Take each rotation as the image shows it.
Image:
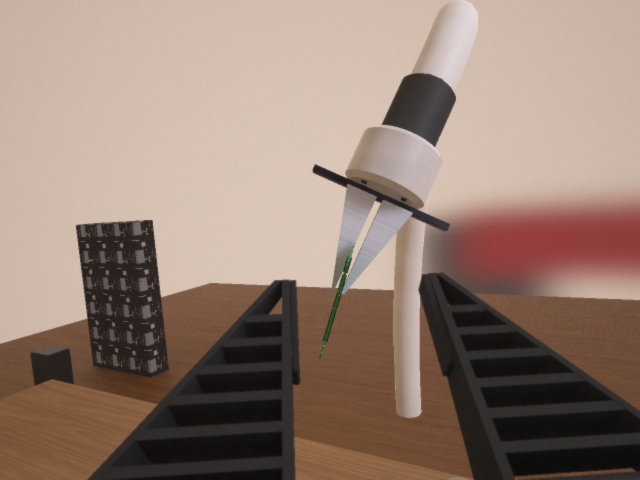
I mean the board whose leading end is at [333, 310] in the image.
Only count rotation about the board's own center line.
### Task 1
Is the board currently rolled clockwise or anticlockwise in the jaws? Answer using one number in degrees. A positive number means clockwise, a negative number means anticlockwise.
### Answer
-8
